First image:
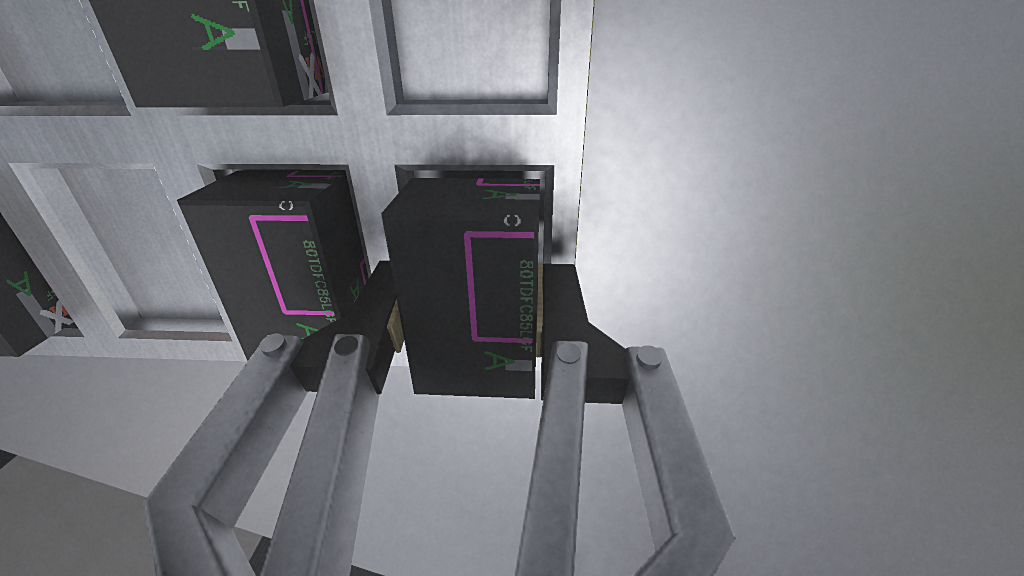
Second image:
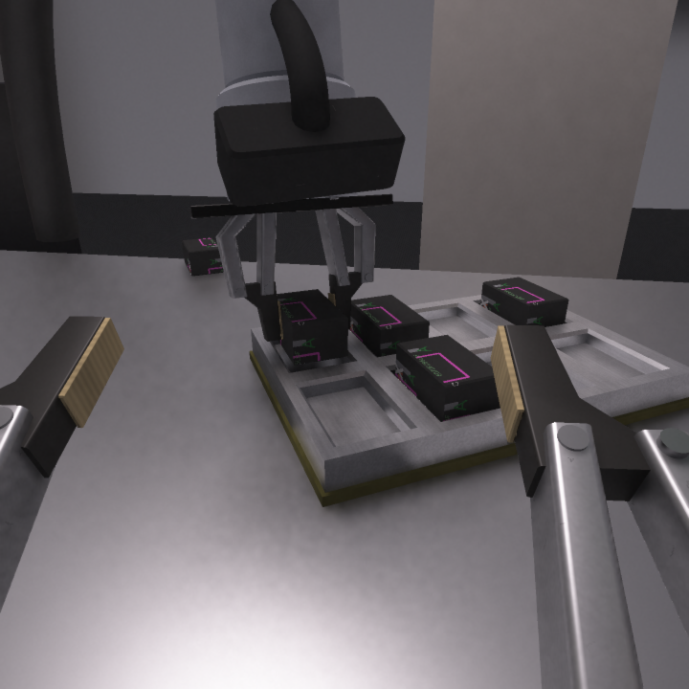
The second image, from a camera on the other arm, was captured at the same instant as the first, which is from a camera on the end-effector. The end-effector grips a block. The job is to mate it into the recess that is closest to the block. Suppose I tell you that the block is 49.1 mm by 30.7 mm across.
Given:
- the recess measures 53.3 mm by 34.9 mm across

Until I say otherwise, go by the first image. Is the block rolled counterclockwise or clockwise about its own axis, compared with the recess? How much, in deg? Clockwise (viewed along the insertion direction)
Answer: 0°

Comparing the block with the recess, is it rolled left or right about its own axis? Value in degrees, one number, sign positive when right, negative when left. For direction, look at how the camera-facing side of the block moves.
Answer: 0

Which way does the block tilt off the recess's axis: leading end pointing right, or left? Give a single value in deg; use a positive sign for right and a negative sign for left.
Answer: 0

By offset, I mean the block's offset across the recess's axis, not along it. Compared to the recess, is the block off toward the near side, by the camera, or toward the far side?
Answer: Toward the near side, 1.9 mm.

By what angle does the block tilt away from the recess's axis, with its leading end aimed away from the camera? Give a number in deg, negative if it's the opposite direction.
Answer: 0

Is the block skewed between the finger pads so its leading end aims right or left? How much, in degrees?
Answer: 0°

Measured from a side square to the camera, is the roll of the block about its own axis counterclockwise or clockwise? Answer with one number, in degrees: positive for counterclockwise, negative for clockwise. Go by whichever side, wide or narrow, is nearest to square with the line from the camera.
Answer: 15
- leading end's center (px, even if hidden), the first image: (480, 266)
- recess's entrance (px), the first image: (479, 268)
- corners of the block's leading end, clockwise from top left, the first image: (416, 180), (536, 181), (533, 337), (436, 334)
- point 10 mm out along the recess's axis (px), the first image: (474, 287)
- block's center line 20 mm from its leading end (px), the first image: (469, 309)
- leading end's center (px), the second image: (307, 343)
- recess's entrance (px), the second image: (307, 345)
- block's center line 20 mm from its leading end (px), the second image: (306, 311)
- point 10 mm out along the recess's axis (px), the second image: (307, 329)
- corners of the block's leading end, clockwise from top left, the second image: (273, 331), (318, 325), (345, 356), (294, 365)
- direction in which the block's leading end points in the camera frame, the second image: [0.00, 0.91, 0.41]
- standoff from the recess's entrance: 2.2 mm
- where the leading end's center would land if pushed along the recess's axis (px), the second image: (307, 347)
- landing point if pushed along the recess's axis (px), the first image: (481, 262)

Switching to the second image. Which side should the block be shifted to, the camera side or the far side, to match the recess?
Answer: The far side, 1.9 mm.

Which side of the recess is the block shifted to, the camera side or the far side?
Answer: The camera side, 1.9 mm.
